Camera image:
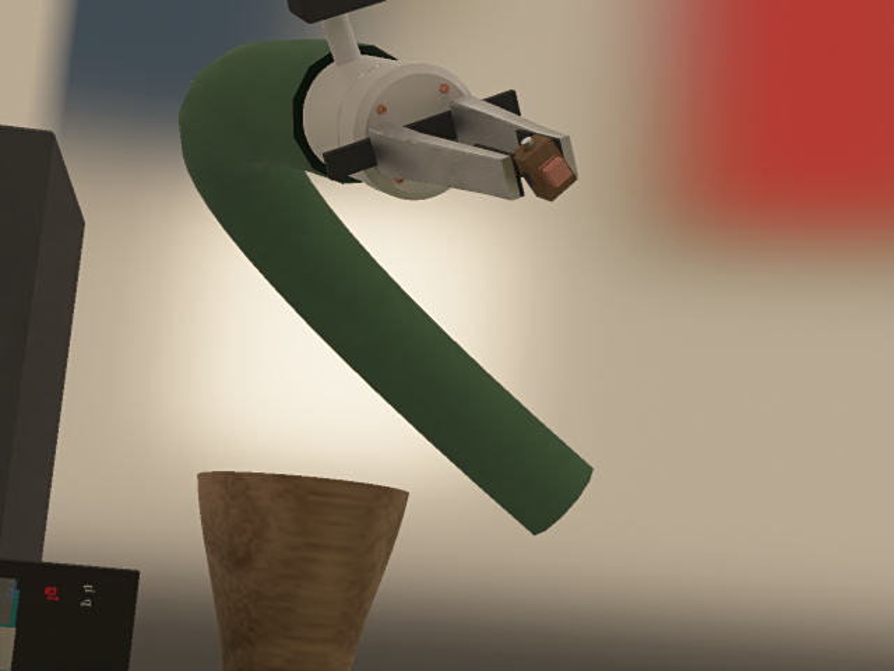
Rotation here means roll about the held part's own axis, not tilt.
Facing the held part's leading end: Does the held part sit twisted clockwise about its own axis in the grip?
No
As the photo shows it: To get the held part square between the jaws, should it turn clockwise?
Yes
